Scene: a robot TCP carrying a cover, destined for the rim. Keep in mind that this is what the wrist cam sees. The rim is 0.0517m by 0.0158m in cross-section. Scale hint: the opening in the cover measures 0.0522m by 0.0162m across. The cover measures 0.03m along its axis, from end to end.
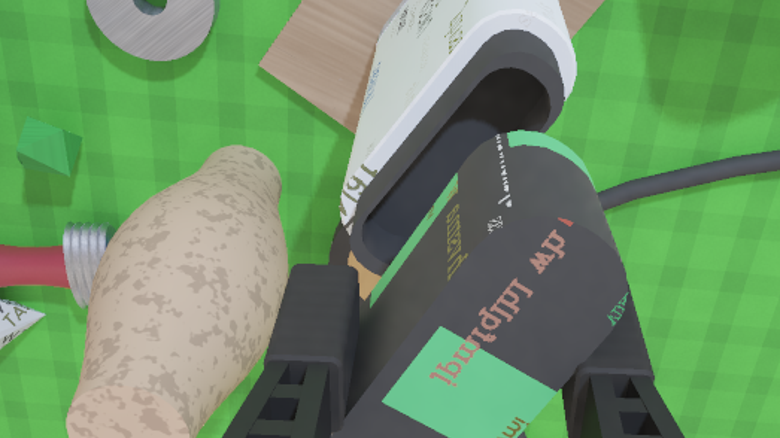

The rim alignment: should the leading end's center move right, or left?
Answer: Left
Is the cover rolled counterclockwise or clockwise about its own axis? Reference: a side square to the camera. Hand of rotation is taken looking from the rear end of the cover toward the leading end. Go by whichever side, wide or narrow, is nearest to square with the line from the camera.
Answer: Clockwise
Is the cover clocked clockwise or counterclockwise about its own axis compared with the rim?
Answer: Counterclockwise
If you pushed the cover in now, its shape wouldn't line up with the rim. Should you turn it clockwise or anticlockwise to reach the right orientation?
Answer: Turn it clockwise.
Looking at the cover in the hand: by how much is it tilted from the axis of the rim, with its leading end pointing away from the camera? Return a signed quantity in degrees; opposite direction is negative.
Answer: 3
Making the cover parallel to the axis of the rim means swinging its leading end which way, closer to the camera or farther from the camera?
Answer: Closer
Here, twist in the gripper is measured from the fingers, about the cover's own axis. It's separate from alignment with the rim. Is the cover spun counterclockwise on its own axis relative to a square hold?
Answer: No
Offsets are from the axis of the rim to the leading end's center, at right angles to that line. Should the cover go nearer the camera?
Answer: Yes
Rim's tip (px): (452, 173)
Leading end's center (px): (454, 285)
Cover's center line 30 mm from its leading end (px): (457, 395)
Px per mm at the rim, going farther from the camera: 5.1
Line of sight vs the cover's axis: 29°
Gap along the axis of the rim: 28 mm
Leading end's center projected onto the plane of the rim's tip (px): (455, 205)
